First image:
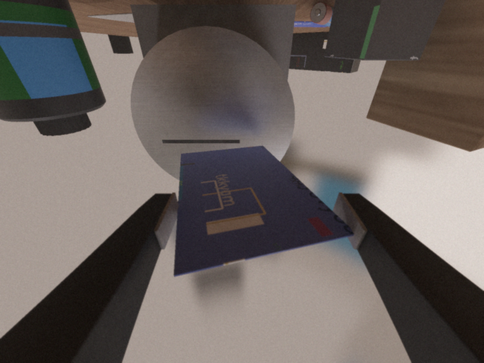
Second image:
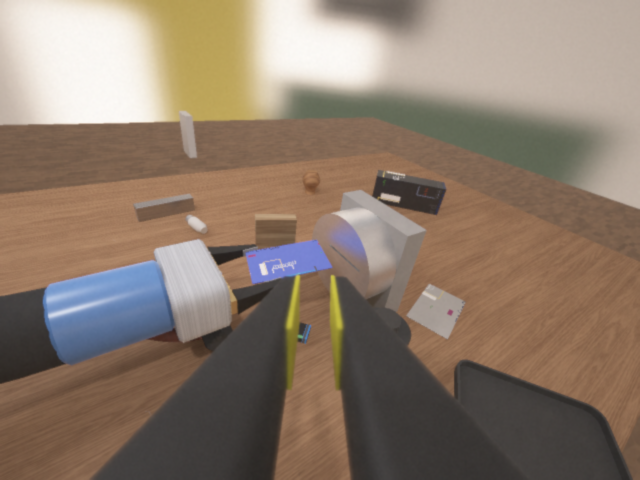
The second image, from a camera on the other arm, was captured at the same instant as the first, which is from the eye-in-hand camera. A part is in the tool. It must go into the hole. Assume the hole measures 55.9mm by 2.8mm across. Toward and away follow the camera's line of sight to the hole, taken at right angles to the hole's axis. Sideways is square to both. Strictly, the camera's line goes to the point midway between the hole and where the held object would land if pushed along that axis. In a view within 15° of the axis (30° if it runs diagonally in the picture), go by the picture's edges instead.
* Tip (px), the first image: (223, 149)
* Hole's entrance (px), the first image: (201, 141)
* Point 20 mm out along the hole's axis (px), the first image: (195, 154)
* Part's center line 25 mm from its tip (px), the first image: (231, 165)
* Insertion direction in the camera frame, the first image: [0.00, -0.56, 0.83]
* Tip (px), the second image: (324, 252)
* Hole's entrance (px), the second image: (343, 257)
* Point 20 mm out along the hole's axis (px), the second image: (329, 262)
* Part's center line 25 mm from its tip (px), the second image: (303, 256)
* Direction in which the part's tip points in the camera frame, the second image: [0.95, -0.17, 0.28]
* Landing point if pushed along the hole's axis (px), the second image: (334, 249)
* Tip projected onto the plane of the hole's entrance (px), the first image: (225, 140)
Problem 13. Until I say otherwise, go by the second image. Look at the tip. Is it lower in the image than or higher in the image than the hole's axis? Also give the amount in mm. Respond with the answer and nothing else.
12 mm higher
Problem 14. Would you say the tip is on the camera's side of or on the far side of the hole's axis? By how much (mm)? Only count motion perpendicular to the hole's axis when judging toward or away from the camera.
13 mm to the far side
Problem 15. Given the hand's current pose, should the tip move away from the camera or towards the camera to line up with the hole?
Towards
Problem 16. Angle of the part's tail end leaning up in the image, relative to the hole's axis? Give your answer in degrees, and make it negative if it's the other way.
6
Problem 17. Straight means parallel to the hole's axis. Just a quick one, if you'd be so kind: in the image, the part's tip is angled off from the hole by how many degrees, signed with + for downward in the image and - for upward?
+6°
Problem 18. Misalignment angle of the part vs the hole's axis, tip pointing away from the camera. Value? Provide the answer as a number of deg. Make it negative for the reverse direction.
-14
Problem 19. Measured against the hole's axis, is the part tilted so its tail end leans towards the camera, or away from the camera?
Away
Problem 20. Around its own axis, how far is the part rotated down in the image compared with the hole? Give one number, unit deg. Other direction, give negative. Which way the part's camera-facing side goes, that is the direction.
0
